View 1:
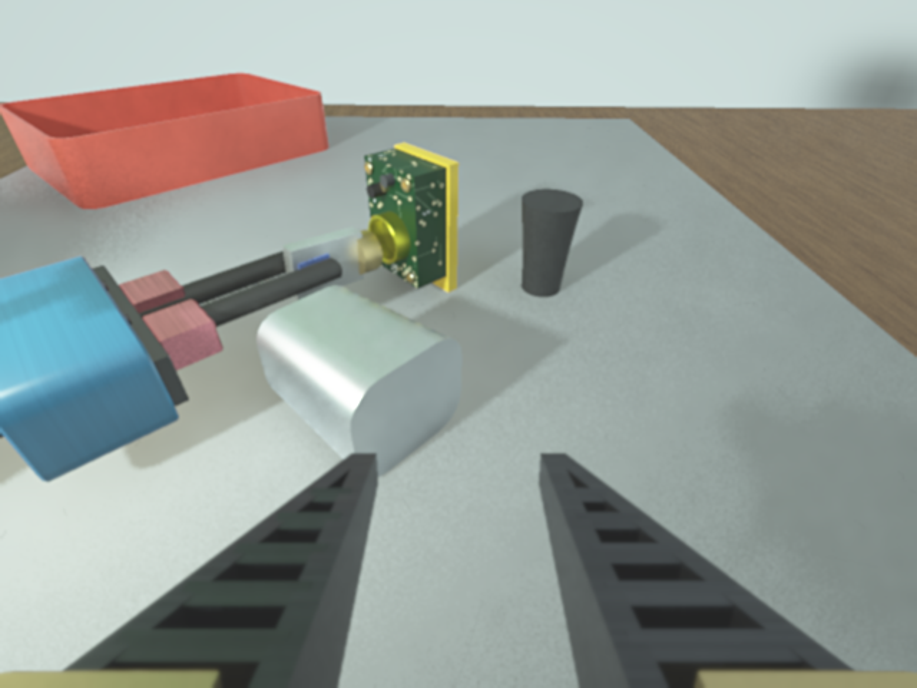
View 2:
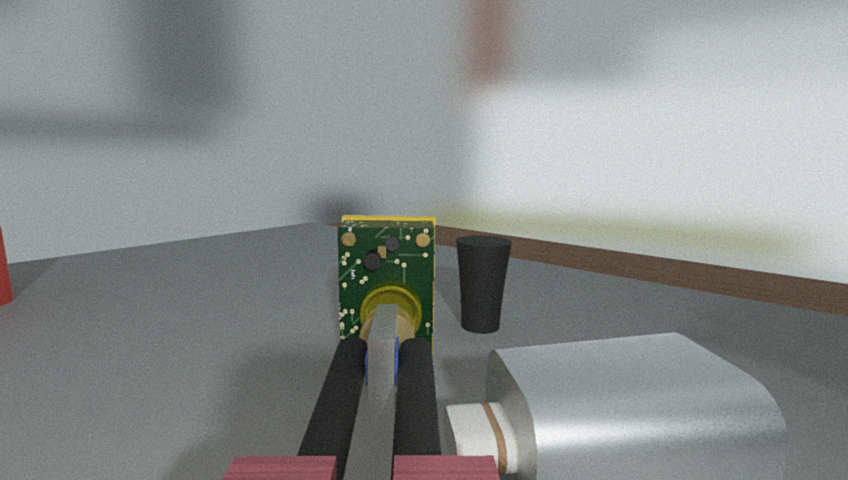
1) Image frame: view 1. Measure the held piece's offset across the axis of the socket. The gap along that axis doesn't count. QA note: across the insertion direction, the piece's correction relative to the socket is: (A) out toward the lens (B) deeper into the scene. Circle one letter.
A

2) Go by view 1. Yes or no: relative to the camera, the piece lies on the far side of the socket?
Yes

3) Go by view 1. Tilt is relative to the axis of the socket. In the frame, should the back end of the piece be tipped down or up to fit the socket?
down

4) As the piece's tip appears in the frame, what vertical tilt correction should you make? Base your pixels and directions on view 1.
Tip tilted up

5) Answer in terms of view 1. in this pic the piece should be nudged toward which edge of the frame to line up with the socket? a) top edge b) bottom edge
a

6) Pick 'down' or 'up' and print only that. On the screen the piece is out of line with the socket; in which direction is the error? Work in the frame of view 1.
down
